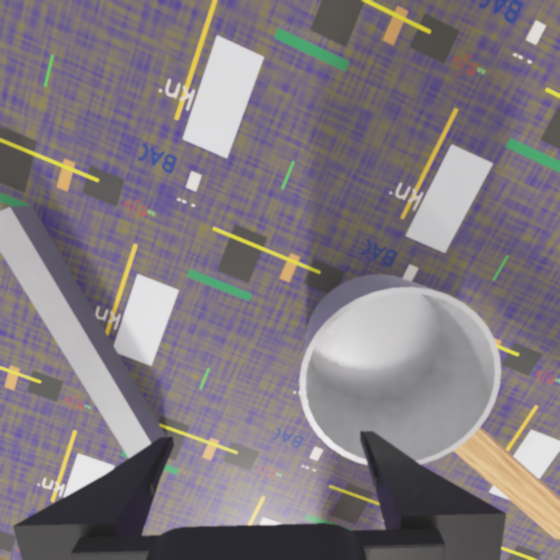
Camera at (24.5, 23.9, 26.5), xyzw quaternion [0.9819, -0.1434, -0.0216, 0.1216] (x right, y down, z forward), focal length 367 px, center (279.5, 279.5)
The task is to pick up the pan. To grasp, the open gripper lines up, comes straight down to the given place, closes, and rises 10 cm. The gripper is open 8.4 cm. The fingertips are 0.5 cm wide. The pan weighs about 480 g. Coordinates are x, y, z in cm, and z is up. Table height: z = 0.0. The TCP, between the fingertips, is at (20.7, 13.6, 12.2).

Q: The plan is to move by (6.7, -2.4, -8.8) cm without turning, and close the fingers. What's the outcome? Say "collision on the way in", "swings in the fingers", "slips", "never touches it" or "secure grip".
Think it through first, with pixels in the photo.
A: Open fingertips: (314, 360) and (437, 356)
Their height above the table: 3.4 cm
Way in: a finger hits the pan at (306, 387).
Answer: collision on the way in

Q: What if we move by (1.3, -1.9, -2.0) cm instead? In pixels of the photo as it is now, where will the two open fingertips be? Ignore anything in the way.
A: (221, 438) and (385, 433)

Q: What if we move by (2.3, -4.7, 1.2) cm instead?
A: (252, 532) and (442, 528)

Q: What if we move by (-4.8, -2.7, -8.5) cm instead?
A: (158, 408) and (277, 404)

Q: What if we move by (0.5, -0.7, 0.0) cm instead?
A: (188, 451) and (373, 446)

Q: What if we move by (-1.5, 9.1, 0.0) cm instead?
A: (57, 260) and (268, 252)

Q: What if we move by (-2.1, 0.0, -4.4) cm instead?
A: (161, 398) and (308, 393)

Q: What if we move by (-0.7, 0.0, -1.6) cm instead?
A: (169, 422) and (339, 417)

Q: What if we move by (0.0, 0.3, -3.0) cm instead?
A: (188, 398) and (347, 393)
